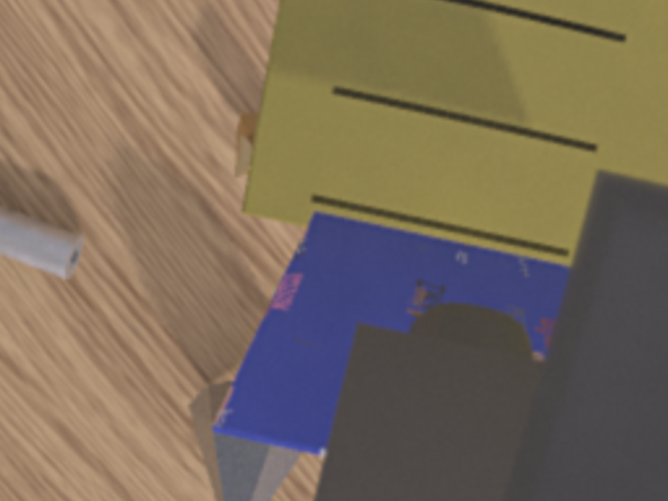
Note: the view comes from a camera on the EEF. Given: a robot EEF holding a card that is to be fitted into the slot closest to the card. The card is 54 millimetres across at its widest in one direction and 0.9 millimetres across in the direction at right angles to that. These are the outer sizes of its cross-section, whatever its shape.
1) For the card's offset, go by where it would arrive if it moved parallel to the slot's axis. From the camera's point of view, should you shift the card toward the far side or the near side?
The far side

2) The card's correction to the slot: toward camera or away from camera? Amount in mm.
Away from camera, 1 mm.

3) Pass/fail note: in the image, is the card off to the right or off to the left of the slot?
Off to the right
